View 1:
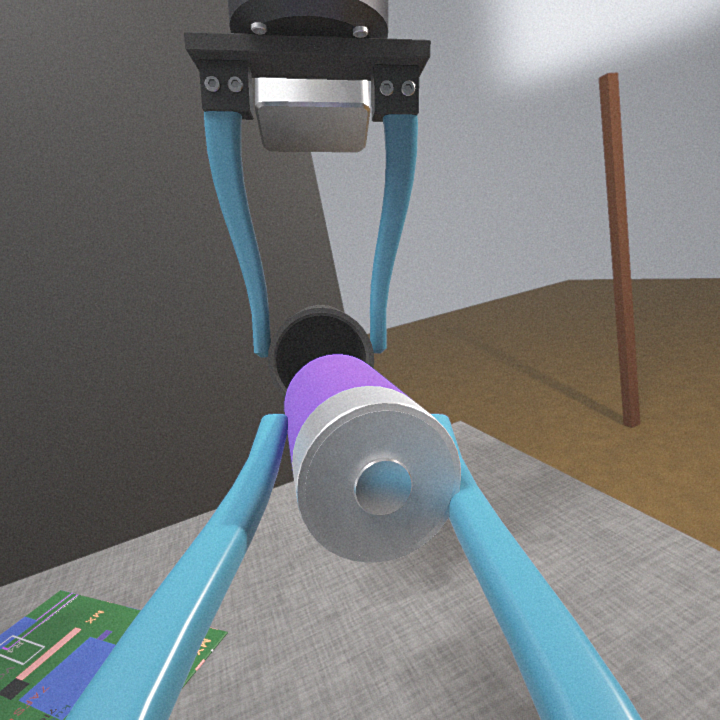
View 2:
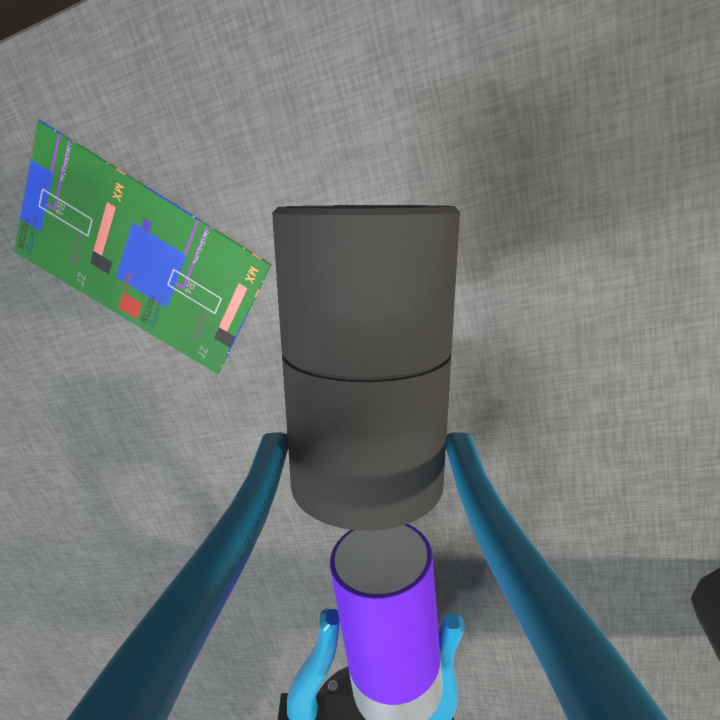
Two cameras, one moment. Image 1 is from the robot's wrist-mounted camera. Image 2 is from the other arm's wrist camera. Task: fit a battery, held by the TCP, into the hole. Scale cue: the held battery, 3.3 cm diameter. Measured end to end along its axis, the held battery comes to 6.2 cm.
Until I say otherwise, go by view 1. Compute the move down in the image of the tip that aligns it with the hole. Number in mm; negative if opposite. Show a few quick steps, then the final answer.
Tip at (336, 404), hole at (321, 361)
Gap along the axis ≈ 34.8 mm
Pushed straight in, it lands at (332, 384)
Its miss has a component of 23.7 px down in the image
Scale that way ≈ 2.5 px/mm
Offset = 23.7 / 2.5 = 9.5 mm
=> -9.5
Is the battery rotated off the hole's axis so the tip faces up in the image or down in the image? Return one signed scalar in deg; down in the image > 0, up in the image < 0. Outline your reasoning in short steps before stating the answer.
Tip at (336, 404)
50 mm back along its center line: (369, 463)
If it were straight, that would be at (344, 458)
The difference has a component of 6.5 px down in the image
At about 4.47 px/mm, that's 6.5 / 4.47 = 1.5 mm
Its rear end leans asin(1.5 / 50) = 2° that way, so its tip points up in the image
=> -2
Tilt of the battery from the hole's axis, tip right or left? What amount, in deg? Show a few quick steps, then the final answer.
Tip at (336, 404)
50 mm back along its center line: (369, 463)
If it were straight, that would be at (344, 458)
The difference has a component of 25.2 px right
At about 4.63 px/mm, that's 25.2 / 4.63 = 5.4 mm
Its rear end leans asin(5.4 / 50) = 6° that way, so its tip points left
=> 6° left
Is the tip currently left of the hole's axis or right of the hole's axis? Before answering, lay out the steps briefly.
Tip at (336, 404), hole at (321, 361)
Gap along the axis ≈ 34.8 mm
Pushed straight in, it lands at (332, 384)
Its miss has a component of 11.0 px right
Scale that way ≈ 2.54 px/mm
Offset = 11.0 / 2.54 = 4.3 mm
=> right
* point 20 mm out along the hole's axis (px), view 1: (322, 368)
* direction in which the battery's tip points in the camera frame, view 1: [-0.21, -0.15, 0.97]
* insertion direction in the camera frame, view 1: [-0.10, -0.13, 0.99]
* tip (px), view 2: (380, 554)
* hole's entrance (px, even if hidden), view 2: (367, 478)
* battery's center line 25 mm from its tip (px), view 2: (388, 611)
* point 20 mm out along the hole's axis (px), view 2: (367, 537)
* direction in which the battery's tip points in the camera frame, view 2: [-0.11, -0.93, -0.35]
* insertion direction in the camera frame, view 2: [0.00, -0.95, -0.33]
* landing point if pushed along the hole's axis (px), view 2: (381, 460)
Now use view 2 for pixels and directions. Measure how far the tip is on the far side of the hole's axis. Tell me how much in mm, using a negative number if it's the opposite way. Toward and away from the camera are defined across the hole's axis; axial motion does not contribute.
9.6
